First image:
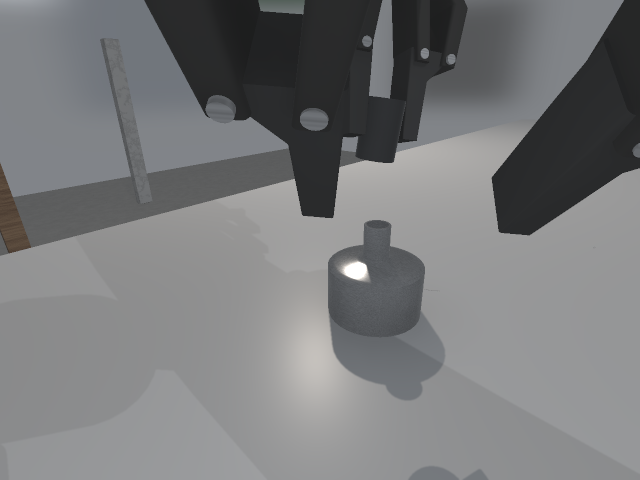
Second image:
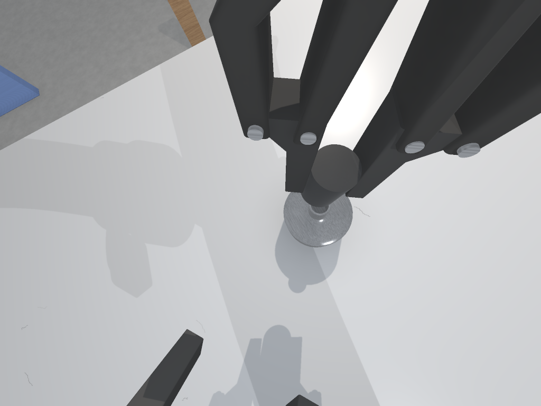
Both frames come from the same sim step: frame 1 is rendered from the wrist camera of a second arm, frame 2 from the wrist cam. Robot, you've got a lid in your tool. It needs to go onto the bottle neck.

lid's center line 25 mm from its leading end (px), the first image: (383, 107)
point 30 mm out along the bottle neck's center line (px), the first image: (380, 169)
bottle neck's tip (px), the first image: (377, 224)
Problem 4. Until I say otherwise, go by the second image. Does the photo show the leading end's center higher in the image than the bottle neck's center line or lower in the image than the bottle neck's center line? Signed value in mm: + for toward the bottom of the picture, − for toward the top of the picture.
-0.4
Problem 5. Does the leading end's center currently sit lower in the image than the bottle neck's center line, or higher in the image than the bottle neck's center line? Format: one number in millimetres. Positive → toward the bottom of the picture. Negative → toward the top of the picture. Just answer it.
-0.4
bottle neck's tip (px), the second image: (319, 204)
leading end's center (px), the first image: (374, 159)
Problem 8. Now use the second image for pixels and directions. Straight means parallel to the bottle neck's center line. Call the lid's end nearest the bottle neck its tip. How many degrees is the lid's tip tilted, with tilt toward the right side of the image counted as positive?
-9°
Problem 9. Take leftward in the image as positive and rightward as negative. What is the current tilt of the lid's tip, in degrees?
9°
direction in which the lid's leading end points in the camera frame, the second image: [0.00, 0.22, 0.98]
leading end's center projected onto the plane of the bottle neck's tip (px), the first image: (371, 225)
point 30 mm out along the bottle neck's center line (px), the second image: (324, 192)
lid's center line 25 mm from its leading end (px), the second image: (333, 171)
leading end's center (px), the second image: (318, 189)
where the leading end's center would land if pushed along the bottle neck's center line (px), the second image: (314, 204)
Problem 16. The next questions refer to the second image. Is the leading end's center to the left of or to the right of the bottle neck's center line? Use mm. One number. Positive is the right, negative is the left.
-3.6
